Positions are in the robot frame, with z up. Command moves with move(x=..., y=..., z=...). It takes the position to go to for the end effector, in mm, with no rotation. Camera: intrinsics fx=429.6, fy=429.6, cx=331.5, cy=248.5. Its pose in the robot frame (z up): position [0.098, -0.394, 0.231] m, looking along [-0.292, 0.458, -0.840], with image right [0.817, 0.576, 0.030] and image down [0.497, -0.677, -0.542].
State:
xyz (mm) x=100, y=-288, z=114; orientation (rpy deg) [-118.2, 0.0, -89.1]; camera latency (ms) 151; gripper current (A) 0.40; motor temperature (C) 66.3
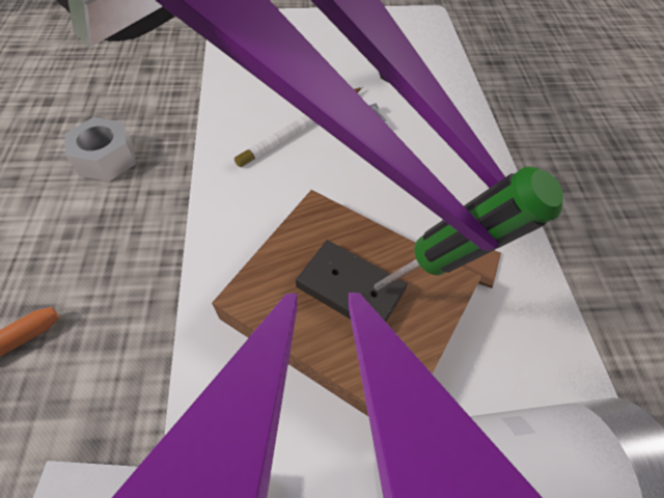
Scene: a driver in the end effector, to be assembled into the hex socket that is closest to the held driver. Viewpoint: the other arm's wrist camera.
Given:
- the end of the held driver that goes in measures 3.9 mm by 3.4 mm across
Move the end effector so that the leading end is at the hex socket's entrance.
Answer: move(x=100, y=-289, z=109)
